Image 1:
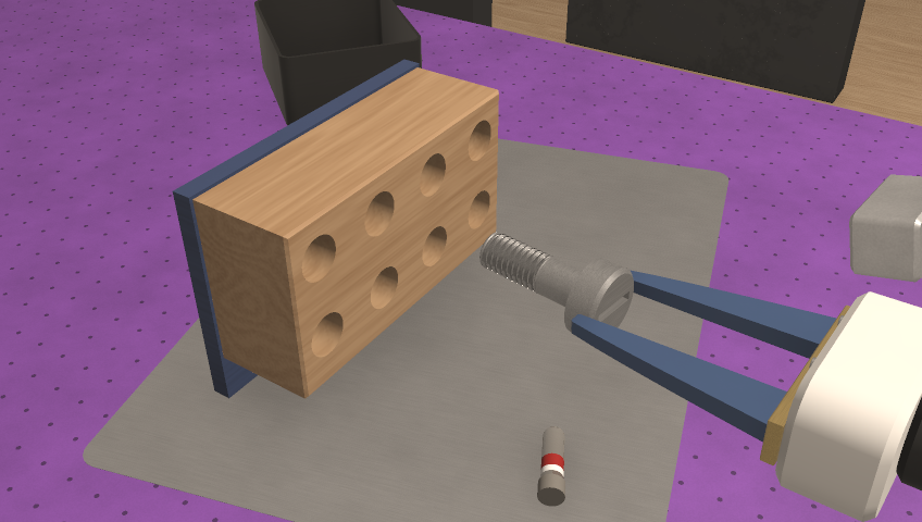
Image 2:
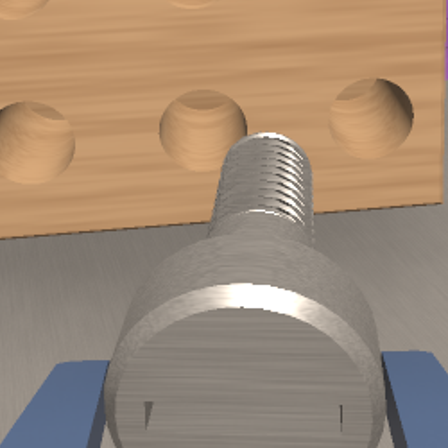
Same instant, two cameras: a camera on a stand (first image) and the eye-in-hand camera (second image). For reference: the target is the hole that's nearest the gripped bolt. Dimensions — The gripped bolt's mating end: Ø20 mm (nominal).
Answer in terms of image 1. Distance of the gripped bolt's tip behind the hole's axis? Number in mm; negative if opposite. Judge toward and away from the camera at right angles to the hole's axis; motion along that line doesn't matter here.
10.6

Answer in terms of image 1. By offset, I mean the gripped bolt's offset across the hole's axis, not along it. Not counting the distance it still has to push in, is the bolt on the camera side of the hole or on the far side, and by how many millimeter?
On the far side, 10.6 mm.

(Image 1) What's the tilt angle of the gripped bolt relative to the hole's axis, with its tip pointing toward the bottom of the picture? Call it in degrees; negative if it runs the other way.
-4

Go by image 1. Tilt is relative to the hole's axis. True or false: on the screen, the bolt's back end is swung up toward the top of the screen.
False

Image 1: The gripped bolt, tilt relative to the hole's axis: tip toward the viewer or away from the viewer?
away

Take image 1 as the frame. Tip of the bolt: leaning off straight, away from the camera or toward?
Away

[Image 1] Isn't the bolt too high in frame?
Yes

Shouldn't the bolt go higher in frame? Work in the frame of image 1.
No

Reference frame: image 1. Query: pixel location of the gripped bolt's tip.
[491, 249]

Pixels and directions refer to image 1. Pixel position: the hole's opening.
[434, 246]

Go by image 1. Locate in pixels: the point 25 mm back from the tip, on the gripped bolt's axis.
[531, 268]

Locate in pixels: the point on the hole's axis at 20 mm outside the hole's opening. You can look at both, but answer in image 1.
[467, 259]

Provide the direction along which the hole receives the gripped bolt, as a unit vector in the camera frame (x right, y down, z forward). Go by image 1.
[-0.83, -0.32, 0.45]

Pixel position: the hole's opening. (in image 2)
[203, 130]

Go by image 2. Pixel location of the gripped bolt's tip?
[267, 172]

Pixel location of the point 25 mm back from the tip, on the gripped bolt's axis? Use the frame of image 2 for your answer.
[261, 232]

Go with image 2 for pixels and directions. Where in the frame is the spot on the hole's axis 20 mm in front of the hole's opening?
[203, 166]

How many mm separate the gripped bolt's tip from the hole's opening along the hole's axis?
25.0 mm

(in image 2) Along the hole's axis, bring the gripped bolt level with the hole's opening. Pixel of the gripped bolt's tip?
[259, 127]

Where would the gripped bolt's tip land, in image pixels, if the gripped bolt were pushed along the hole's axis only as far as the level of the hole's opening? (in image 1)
[450, 234]
